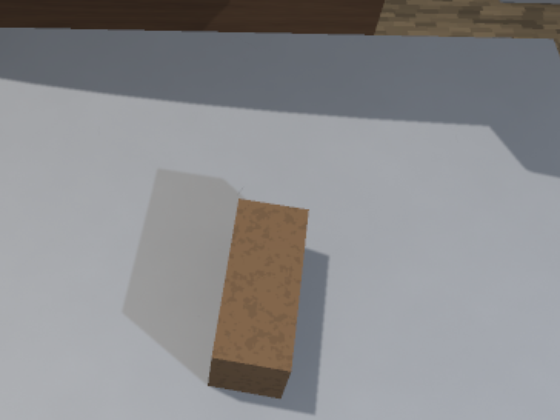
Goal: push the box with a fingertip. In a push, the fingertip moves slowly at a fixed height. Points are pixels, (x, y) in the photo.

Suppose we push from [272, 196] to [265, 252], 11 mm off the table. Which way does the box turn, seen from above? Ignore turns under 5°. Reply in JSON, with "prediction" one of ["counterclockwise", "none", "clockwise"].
{"prediction": "none"}
